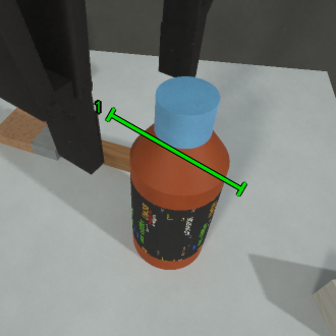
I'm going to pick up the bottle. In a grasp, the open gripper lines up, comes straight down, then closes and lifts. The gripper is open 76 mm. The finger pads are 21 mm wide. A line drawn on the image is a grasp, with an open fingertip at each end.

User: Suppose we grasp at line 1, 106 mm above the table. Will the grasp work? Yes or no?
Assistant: Yes
